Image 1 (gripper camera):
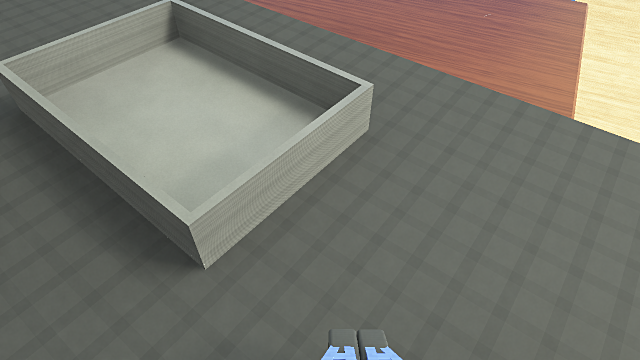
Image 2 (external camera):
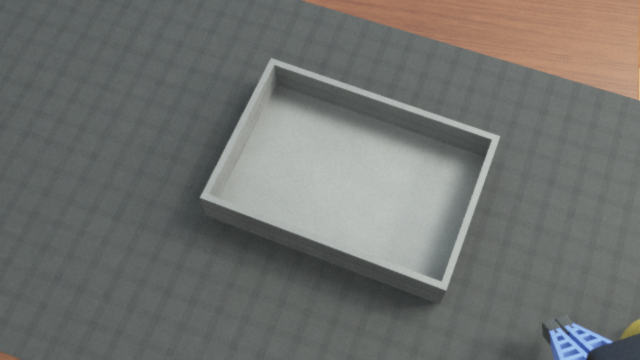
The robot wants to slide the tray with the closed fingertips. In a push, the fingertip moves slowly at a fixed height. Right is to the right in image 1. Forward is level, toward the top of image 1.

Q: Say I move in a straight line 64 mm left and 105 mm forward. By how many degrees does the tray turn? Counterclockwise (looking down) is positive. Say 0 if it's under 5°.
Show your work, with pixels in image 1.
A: The push goes from (355, 346) to (203, 114).
In image 1, it goes mostly up.
The center of mass is at (186, 106). Projected to the push's height, it's at (181, 87).
The push's line passes through the center of mass.
Pushing up, through the center of mass, slides it with almost no turn.
Answer: 0
